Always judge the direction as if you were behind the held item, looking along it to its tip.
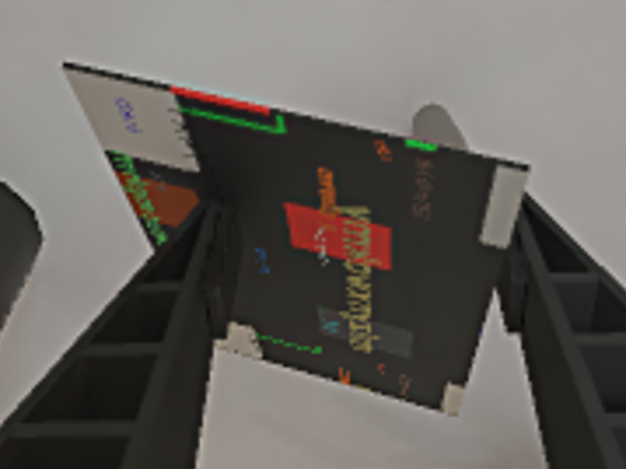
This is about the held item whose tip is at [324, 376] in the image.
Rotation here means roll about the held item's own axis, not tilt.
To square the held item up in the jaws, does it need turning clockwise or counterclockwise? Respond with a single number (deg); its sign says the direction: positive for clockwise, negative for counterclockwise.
-17.6
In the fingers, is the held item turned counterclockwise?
No
